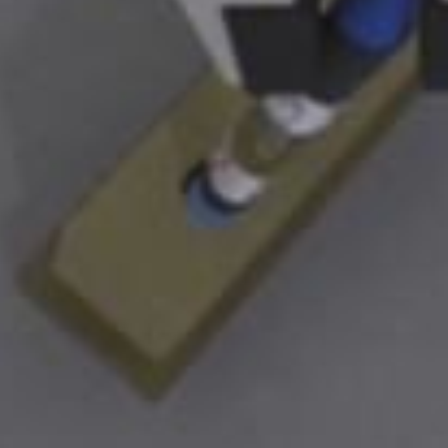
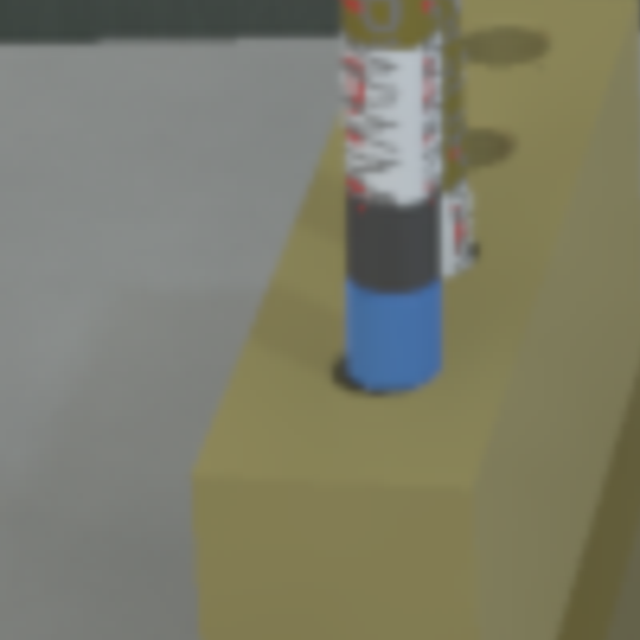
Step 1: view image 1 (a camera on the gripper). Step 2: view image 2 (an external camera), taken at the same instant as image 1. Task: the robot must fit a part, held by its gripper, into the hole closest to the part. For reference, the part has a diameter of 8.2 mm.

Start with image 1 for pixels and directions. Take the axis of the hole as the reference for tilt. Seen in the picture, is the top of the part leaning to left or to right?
right
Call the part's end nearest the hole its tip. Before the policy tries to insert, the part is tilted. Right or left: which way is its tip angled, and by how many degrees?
Left, 2 degrees
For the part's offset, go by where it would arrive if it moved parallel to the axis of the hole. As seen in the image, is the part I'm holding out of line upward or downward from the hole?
downward
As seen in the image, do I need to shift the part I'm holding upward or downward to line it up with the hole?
upward
